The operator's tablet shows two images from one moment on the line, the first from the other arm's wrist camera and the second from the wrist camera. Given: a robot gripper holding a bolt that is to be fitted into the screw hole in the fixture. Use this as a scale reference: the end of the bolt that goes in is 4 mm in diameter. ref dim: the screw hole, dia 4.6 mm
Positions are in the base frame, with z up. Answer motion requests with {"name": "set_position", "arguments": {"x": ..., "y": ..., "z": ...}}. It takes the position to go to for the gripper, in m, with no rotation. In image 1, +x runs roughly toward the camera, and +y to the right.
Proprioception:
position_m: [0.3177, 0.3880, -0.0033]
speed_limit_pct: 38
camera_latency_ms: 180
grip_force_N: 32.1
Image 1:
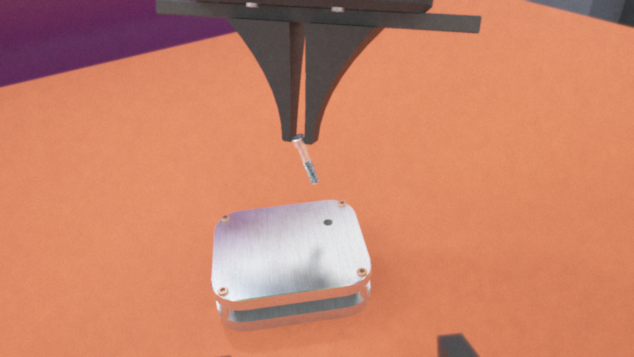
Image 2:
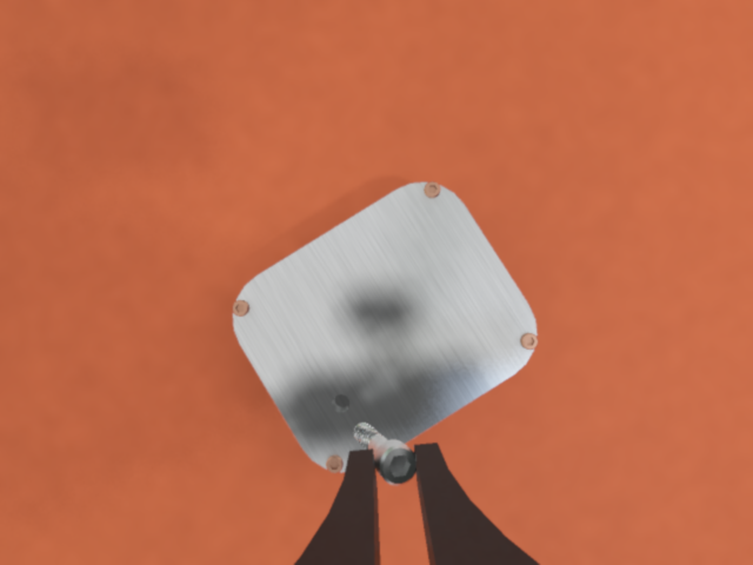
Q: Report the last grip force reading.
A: 32.1 N
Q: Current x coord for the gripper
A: 0.3177
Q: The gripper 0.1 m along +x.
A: {"name": "set_position", "arguments": {"x": 0.4177, "y": 0.3880, "z": -0.0033}}
